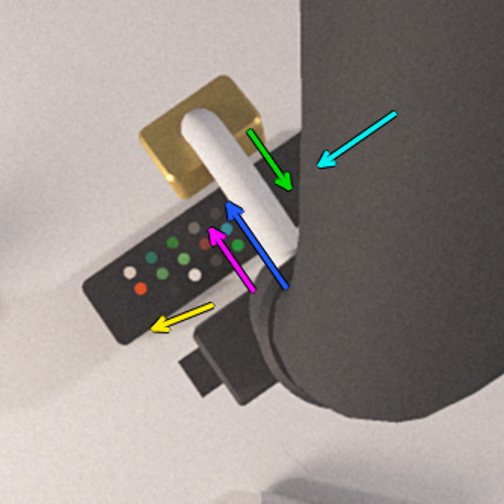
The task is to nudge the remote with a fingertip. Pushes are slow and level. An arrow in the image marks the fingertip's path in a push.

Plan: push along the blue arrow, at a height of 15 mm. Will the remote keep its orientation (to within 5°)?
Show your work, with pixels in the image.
The push goes from (285, 287) to (228, 205).
In the image, it goes mostly up.
The center of mass is at (221, 233).
The push's line passes right of the center of mass.
Pushing up, right of the center of mass, turns it counterclockwise.
Answer: No
